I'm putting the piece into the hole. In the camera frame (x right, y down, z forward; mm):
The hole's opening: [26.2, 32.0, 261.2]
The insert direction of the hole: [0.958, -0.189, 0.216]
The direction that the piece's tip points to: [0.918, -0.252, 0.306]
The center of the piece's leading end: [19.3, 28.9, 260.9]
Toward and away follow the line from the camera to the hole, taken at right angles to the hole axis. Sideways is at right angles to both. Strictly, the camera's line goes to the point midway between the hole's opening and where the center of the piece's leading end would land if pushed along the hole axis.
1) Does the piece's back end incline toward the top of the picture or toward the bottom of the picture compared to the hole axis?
Down

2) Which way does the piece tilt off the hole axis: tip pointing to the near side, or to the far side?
Far side

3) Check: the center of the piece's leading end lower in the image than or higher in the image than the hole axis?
Higher
